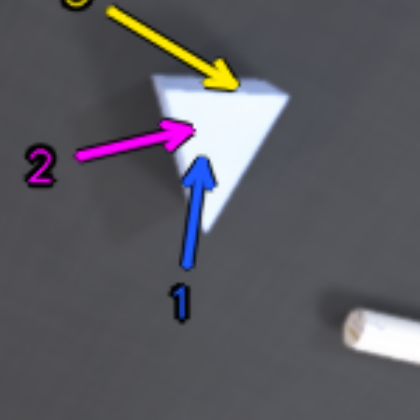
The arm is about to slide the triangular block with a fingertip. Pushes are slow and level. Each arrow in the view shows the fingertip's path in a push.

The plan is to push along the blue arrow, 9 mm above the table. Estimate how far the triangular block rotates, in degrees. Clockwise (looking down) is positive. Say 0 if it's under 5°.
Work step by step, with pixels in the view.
The push goes from [187, 264] to [201, 161].
In the view, it goes mostly up.
The center of mass is at [210, 132]. Projected to the push's height, it's at [206, 128].
The push's line passes through the center of mass.
Pushing up, through the center of mass, slides it with almost no turn.
Answer: 0
